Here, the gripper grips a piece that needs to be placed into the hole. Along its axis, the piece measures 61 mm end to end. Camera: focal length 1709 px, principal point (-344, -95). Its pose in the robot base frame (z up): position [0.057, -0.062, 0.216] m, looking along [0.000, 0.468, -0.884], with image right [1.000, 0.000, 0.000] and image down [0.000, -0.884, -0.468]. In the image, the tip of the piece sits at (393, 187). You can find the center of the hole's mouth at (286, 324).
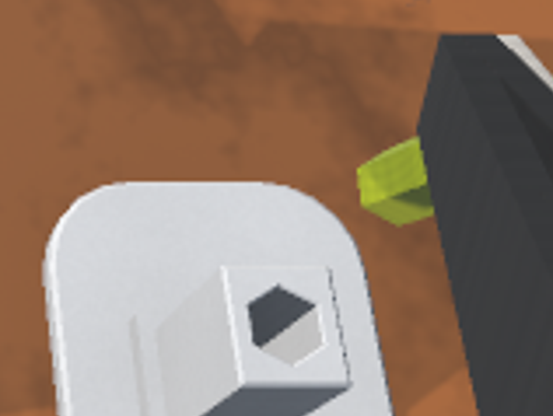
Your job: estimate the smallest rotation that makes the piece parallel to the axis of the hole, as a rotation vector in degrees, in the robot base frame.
[-11, 3, 0]
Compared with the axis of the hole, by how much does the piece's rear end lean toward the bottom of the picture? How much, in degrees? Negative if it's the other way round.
11
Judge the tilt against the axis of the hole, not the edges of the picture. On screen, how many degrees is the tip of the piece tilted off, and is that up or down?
11°, up
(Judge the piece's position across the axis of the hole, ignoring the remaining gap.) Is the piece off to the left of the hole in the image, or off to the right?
It's off to the right.
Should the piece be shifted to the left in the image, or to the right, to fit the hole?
It should be shifted to the left.
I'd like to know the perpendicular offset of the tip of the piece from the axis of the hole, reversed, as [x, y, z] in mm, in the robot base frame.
[-7.9, -10.3, 0.0]
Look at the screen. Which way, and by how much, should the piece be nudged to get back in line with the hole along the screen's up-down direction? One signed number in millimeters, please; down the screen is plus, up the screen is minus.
+10.3 mm
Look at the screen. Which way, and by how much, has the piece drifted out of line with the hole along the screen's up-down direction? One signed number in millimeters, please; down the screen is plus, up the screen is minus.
-10.3 mm
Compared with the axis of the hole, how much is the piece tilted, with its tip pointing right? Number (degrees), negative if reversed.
3
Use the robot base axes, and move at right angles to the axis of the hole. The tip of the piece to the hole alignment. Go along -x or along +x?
-x
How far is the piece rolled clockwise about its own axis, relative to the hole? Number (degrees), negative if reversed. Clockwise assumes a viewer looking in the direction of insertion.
0
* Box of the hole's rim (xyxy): [250, 288, 323, 362]
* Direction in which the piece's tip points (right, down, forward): [0.04, 0.30, 0.95]
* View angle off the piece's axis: 22°
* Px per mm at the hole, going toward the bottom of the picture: 9.6
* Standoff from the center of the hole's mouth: 14.2 mm
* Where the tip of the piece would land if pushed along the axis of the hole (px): (343, 229)
